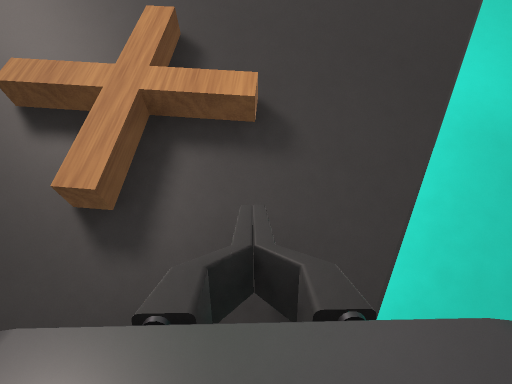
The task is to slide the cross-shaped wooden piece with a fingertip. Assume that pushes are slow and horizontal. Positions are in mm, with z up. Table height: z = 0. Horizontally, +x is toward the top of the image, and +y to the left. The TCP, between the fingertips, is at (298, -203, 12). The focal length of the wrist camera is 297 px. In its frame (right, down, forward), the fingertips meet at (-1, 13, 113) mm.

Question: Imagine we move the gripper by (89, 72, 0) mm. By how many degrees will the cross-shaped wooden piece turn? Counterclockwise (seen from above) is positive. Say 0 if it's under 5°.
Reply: 0
